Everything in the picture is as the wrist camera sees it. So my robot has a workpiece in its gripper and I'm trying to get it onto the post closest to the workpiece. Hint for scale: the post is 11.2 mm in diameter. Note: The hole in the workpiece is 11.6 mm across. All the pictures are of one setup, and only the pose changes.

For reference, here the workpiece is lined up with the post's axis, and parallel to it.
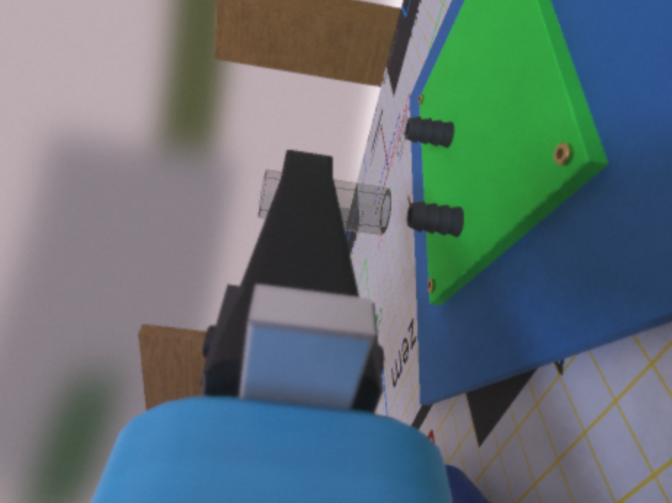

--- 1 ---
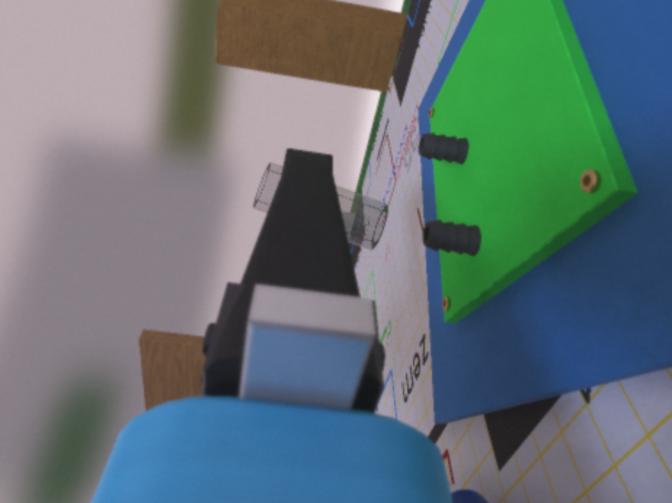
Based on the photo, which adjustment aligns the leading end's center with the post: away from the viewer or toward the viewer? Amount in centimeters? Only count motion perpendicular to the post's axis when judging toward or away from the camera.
0.01 cm toward

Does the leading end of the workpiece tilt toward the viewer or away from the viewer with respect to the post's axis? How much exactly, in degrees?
1 degree toward

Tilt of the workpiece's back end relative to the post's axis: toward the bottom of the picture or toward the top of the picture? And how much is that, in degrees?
11 degrees up

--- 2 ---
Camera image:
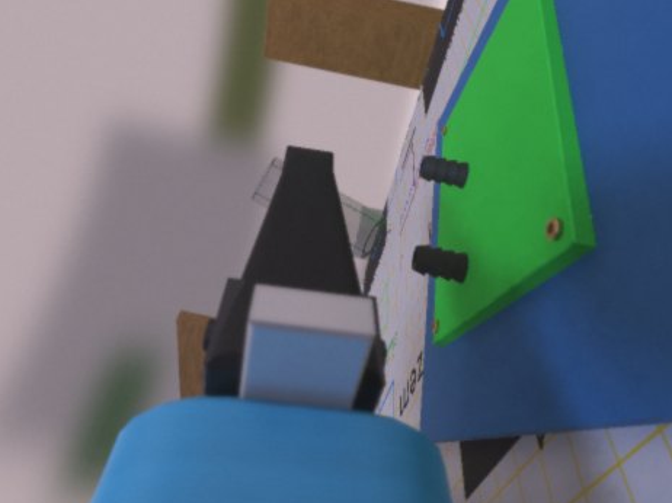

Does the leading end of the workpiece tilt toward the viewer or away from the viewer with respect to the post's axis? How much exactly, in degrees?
7 degrees away

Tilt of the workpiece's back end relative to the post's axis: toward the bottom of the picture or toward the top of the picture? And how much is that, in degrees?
16 degrees up

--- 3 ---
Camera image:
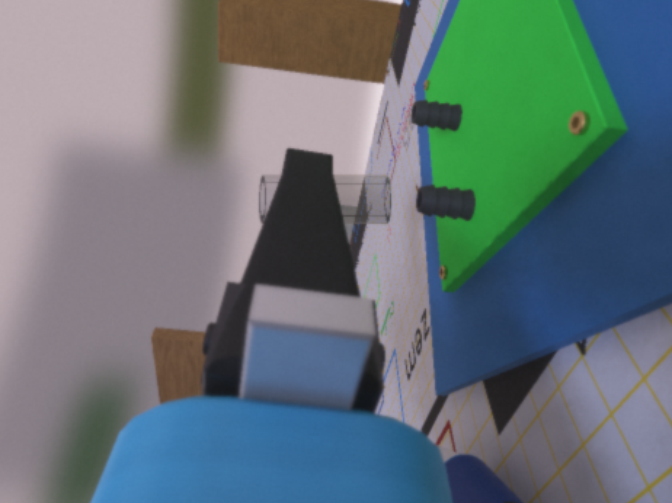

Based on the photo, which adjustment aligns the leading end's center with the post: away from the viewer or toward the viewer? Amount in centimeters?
0.24 cm toward

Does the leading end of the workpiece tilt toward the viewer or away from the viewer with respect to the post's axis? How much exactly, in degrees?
4 degrees toward

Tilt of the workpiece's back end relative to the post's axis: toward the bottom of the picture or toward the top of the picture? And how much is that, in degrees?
6 degrees down

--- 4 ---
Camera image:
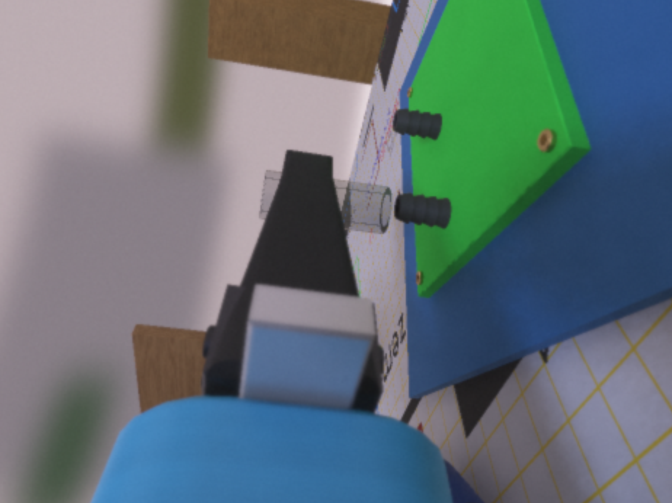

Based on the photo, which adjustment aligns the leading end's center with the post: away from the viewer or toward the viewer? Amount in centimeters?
0.17 cm toward

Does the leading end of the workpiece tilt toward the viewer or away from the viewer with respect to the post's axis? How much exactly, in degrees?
1 degree away

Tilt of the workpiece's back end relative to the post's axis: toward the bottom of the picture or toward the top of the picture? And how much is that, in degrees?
0 degrees

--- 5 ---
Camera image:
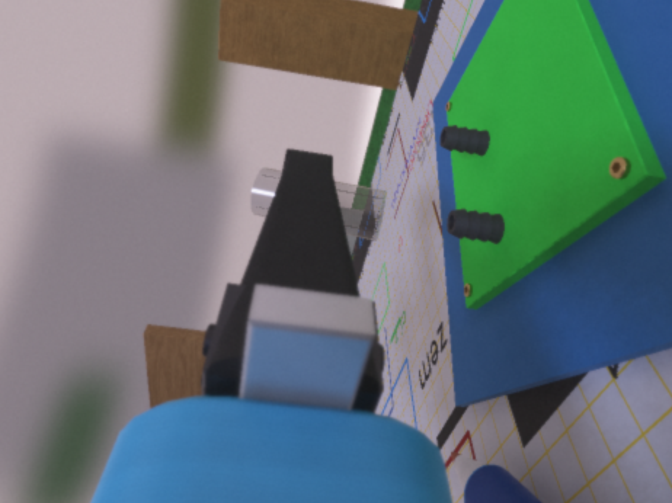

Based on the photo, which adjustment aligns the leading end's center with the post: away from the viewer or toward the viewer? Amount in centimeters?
1.09 cm away

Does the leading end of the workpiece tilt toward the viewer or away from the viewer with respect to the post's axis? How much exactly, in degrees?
15 degrees toward

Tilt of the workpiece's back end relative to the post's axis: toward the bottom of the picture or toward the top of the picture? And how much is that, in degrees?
3 degrees up

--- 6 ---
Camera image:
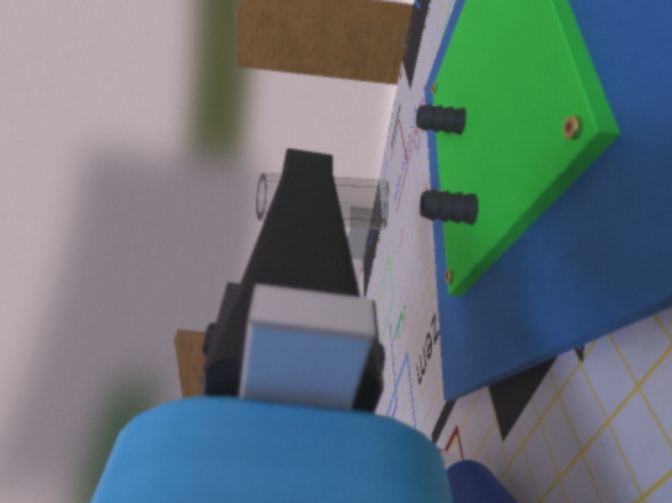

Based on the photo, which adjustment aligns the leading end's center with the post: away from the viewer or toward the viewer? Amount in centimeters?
0.02 cm away

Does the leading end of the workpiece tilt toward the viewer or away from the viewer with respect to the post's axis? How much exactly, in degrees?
4 degrees toward

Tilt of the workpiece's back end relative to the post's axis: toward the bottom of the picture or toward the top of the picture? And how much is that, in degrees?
3 degrees down

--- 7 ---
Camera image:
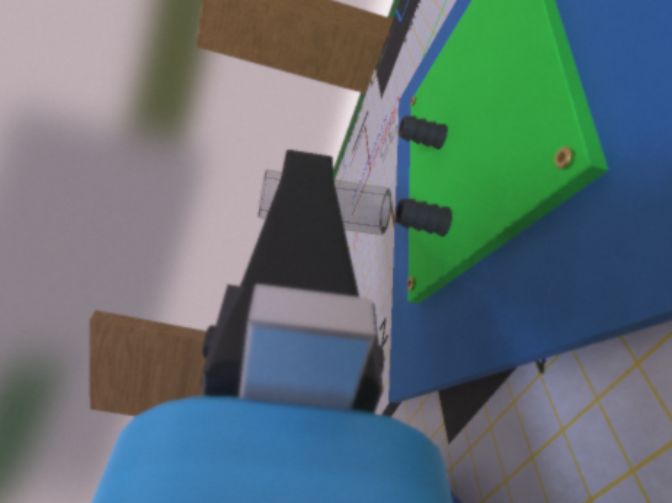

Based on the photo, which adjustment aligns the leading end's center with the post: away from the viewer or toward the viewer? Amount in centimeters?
0.06 cm away

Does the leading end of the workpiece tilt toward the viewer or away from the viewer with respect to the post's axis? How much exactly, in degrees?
4 degrees toward

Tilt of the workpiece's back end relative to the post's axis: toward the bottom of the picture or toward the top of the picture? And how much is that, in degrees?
5 degrees down
